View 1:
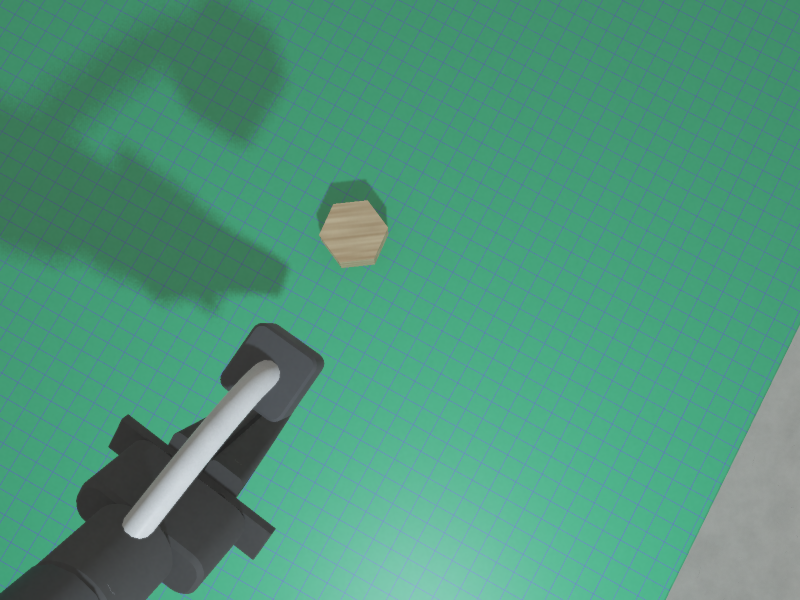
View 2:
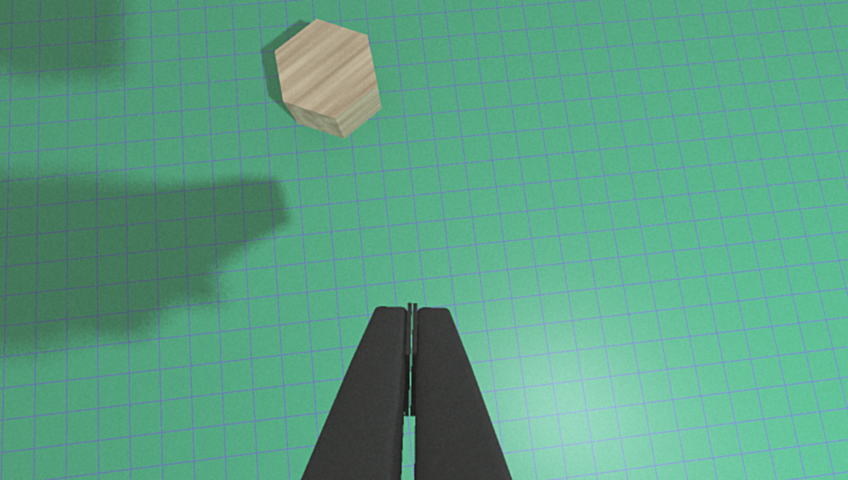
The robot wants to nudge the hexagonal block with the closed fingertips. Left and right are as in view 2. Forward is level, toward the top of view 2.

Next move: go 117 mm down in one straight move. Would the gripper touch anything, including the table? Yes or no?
Yes
